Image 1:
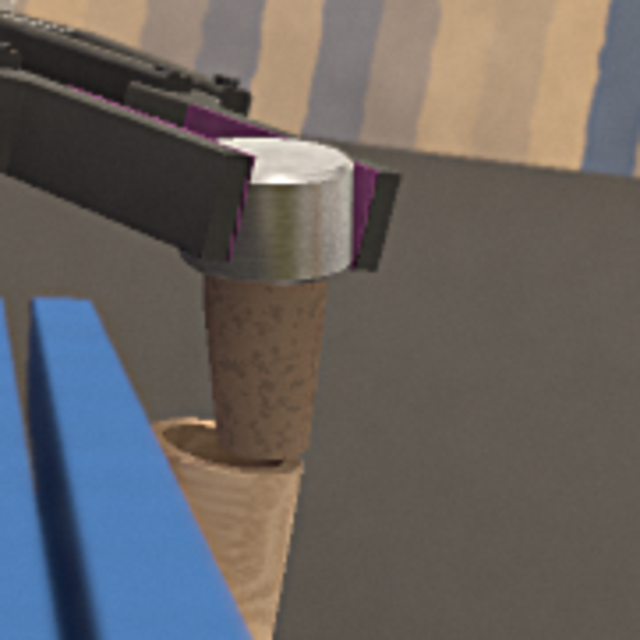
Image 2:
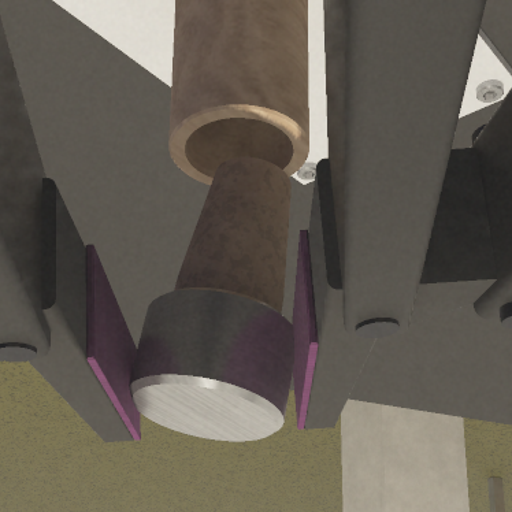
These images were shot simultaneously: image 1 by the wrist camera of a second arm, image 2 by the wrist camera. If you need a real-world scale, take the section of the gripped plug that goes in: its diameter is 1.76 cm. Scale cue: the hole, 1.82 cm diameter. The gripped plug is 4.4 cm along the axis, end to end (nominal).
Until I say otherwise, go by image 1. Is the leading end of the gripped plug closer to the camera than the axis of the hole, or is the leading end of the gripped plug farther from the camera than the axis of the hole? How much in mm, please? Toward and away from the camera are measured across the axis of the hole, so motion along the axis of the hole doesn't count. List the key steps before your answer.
Image 1: tip at [262, 442], hole at [223, 446]
Image 2: tip at [253, 181], hole at [239, 151]
Let g be the gap along the axis, d the offset away from image 1's camera, and s the offset to the right in image 1
s ≈ 5.5 mm
In image 1 it looks 1.8 mm out along the axis: 0.96 g + 0.29 d = 1.8
In image 2 it looks 2.5 mm across the axis (right is positive): 0.73 d + 0.68 s = 2.5
Solving: g = 2.4 mm, d = -1.7 mm
So: 1.7 mm closer
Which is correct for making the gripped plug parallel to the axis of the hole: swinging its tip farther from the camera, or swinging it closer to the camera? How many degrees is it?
5° closer
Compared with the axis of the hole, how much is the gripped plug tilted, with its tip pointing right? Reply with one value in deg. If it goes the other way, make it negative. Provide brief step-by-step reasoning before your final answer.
Tip at [262, 442]
30 mm back along its center line: [264, 246]
If it were straight, that would be at [297, 245]
The difference has a component of 32.1 px left
At about 7.02 px/mm, that's 32.1 / 7.02 = 4.6 mm
Its back end leans asin(4.6 / 30) = 9° that way, so its tip points right
So: 9
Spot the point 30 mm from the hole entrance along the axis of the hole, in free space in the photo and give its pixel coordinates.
[257, 251]
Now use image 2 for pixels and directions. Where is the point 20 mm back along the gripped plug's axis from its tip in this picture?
[231, 282]
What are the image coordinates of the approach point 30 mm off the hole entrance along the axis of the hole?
[236, 316]
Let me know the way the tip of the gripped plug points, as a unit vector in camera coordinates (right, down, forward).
[0.18, -0.92, 0.35]
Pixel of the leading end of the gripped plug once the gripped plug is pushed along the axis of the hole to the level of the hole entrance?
[253, 169]
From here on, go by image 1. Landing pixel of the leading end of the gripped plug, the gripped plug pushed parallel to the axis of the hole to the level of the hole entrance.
[259, 457]
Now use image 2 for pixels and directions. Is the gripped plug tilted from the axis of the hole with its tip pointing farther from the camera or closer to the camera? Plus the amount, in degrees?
3° farther
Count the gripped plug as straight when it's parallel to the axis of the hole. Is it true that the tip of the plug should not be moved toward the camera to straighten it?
No
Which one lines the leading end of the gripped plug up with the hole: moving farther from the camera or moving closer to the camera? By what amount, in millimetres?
5.2 mm closer
